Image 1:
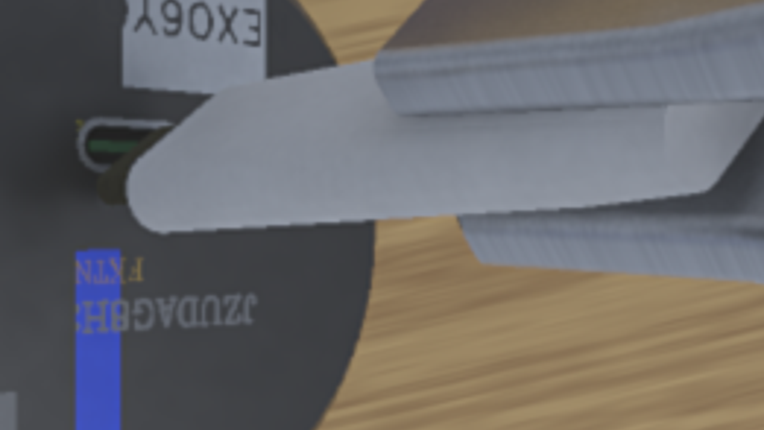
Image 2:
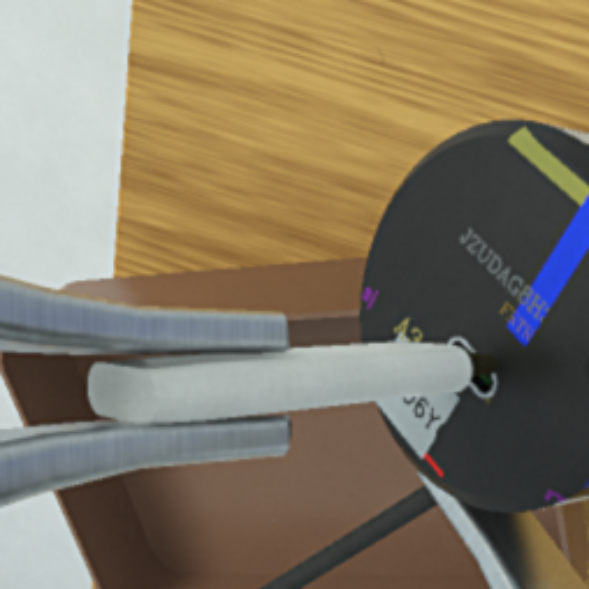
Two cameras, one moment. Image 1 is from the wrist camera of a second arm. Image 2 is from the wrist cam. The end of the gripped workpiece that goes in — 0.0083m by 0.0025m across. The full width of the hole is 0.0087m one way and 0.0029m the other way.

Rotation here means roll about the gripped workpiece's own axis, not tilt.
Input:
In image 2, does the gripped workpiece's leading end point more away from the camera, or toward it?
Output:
Away

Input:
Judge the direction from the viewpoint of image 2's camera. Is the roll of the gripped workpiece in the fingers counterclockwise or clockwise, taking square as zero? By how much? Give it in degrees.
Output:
Clockwise, 5.9°
